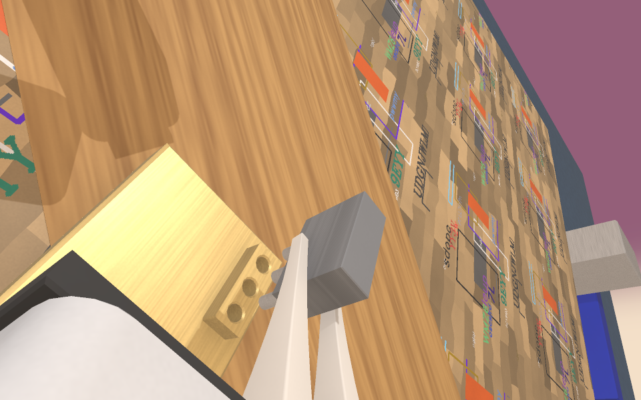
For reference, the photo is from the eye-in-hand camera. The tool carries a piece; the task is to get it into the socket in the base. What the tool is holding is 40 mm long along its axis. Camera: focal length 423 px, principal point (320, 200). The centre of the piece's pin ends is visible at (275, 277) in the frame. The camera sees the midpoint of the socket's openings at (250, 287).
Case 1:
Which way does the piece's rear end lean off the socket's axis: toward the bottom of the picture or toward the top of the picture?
up
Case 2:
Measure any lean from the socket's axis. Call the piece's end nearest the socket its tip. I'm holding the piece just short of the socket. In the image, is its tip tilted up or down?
Down
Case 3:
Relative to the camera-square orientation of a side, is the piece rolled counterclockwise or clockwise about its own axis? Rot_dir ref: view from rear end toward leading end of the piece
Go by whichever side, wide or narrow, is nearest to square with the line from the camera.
counterclockwise
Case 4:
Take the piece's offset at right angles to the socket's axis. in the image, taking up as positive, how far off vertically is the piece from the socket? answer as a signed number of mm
+0.9 mm
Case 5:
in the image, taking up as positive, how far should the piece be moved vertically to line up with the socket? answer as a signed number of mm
-0.9 mm
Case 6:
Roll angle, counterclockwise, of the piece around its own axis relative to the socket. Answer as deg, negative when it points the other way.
-1
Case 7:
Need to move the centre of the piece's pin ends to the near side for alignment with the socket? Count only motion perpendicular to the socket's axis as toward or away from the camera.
no
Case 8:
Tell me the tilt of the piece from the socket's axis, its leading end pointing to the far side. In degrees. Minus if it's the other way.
-5
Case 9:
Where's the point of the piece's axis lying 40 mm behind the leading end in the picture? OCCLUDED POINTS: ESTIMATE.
(366, 239)
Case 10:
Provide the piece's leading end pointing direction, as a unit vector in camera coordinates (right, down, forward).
[-0.75, 0.39, 0.53]
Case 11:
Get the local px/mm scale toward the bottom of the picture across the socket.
2.6
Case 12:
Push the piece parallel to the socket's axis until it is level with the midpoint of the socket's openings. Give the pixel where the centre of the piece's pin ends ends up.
(245, 286)
